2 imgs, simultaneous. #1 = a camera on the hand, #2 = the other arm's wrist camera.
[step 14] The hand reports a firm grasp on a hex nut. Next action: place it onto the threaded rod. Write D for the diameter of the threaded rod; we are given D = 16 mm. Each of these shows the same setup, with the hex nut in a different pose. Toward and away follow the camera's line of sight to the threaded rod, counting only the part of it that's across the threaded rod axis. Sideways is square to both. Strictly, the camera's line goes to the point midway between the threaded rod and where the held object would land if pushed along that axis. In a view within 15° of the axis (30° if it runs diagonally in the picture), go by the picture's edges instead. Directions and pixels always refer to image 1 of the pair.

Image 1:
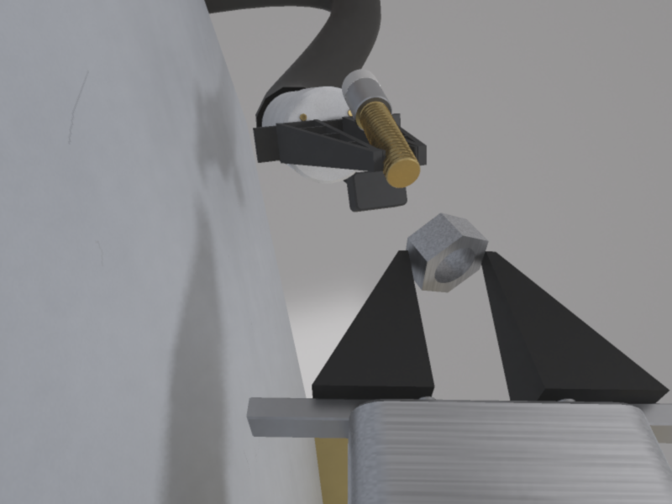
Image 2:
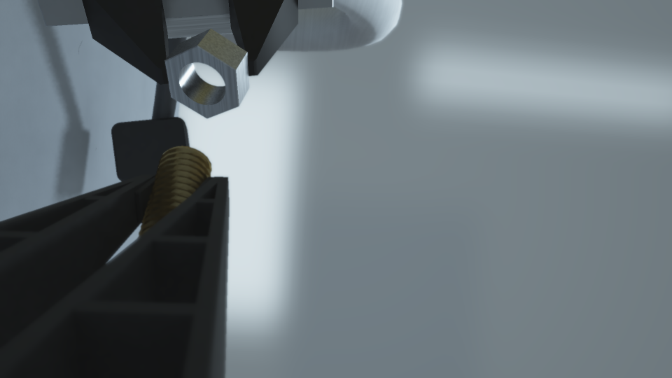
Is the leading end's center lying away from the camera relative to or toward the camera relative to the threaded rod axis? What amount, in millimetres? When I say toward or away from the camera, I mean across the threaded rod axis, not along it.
4.1 mm away
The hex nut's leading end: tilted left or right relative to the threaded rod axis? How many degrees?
12° left
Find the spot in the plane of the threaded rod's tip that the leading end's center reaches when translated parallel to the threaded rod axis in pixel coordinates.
(404, 181)

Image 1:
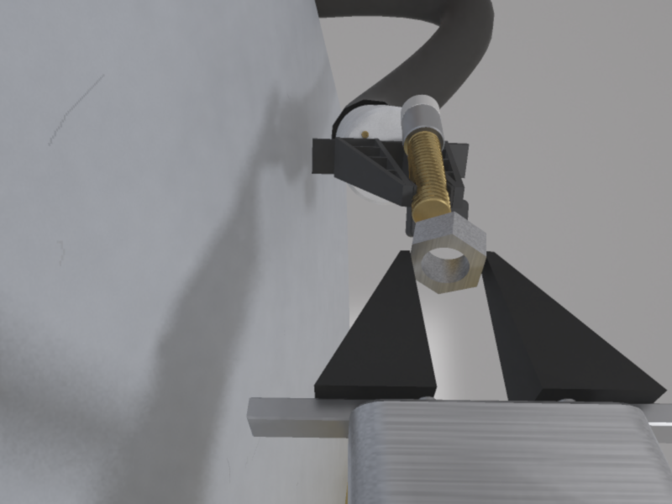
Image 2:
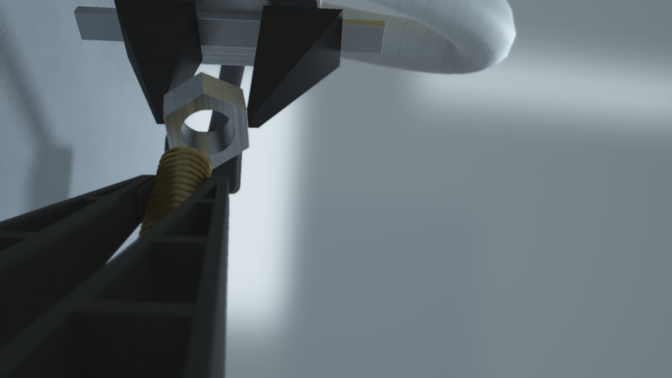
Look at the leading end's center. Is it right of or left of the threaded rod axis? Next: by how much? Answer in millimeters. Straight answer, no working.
4.6 mm right
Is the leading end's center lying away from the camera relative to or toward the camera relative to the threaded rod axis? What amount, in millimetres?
3.0 mm away
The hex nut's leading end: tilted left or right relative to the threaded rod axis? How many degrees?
8° right
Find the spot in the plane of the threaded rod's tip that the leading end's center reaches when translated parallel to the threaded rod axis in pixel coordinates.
(443, 218)
